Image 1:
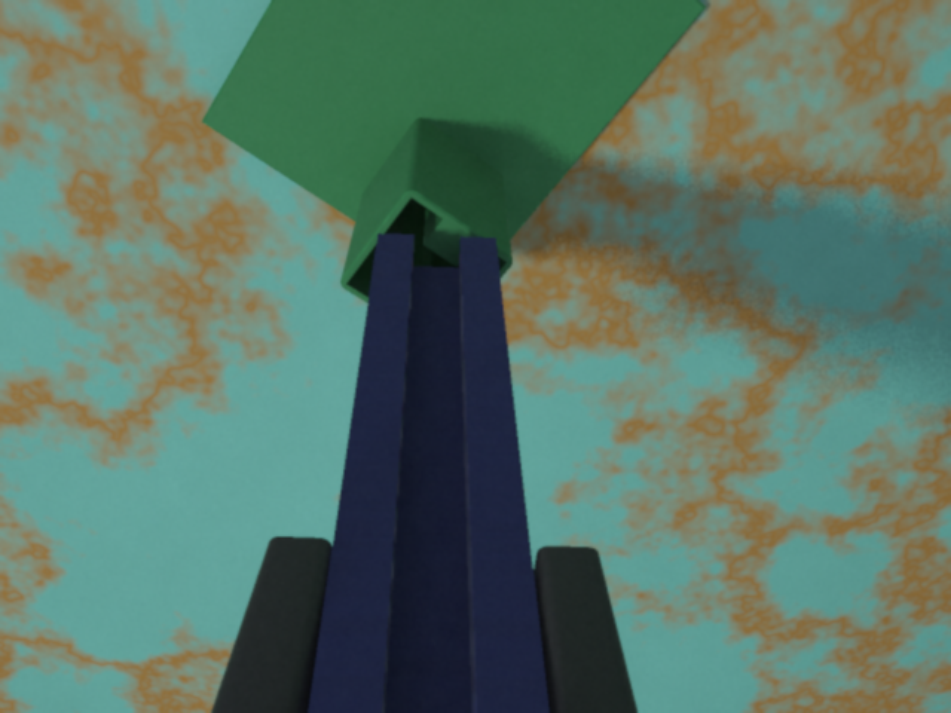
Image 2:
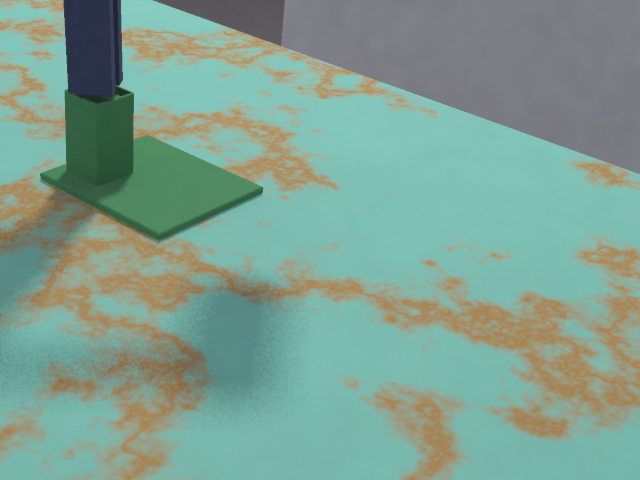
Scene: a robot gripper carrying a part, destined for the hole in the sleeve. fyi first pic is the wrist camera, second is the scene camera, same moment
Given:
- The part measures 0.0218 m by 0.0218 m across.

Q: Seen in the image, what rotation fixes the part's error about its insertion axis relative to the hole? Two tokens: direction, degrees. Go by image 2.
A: clockwise 34
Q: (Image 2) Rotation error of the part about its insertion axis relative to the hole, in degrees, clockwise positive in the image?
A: -34
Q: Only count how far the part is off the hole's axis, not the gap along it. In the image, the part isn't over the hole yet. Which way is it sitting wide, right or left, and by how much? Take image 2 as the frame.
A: Left, 2 mm
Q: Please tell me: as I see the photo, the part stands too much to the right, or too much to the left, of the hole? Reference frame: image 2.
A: Too much to the left
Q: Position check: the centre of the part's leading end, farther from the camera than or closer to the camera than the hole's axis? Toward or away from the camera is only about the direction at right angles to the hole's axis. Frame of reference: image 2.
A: closer
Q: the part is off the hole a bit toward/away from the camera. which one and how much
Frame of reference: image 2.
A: toward, 2 mm
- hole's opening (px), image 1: (426, 273)
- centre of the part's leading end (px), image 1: (435, 284)
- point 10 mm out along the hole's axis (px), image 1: (424, 298)
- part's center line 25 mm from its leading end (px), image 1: (434, 358)
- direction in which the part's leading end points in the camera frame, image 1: [-0.02, -0.56, 0.82]
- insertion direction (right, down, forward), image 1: [-0.01, -0.54, 0.84]
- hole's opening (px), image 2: (99, 91)
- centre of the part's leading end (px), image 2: (96, 87)
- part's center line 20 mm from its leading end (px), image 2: (94, 49)
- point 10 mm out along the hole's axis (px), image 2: (99, 72)
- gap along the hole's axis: 3 mm
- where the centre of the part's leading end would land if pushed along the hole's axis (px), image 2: (96, 92)
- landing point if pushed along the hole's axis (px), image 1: (435, 278)
